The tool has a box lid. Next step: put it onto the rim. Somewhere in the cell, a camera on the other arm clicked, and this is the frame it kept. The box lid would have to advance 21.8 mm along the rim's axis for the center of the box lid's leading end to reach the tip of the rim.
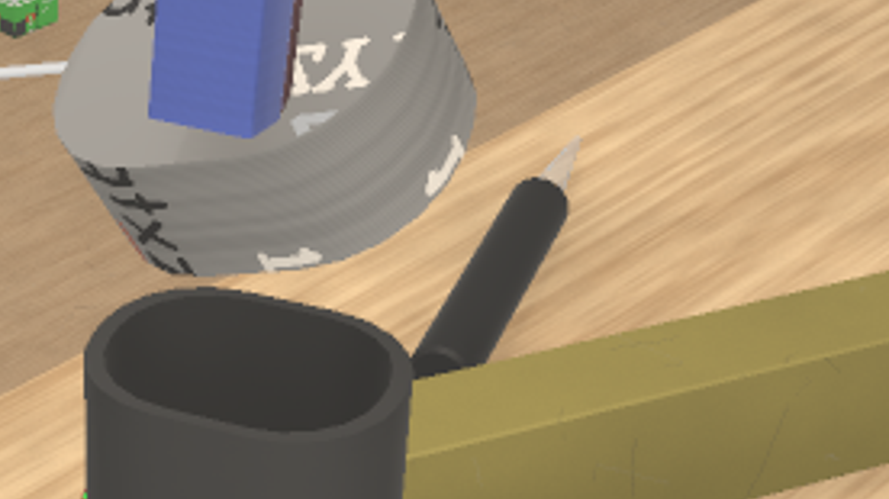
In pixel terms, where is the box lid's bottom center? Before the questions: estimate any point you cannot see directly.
(296, 158)
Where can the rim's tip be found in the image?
(247, 360)
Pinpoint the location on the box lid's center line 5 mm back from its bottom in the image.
(278, 127)
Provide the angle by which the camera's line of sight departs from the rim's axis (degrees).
58°
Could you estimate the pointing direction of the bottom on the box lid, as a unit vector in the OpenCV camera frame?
[0.44, 0.55, 0.71]
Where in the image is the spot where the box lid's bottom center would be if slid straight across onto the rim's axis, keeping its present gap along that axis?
(253, 189)
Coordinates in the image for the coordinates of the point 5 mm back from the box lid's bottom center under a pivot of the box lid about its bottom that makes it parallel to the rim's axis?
(298, 117)
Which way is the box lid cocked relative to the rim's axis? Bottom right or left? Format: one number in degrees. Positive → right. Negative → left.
26
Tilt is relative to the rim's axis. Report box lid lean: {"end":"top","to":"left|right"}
{"end":"top","to":"left"}
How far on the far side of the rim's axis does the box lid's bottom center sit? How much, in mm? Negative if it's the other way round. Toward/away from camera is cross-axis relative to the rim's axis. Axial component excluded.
7.4
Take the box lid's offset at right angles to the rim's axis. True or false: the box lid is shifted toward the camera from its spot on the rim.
False
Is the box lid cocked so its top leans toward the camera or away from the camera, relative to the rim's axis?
Toward
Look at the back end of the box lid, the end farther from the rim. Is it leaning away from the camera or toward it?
Toward it
